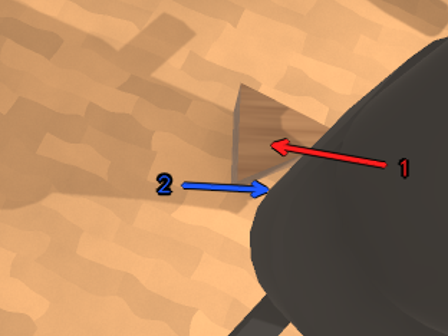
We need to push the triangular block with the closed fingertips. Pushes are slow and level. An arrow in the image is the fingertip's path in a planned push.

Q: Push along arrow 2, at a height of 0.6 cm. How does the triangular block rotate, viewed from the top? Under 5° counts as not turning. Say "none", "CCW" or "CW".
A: CCW
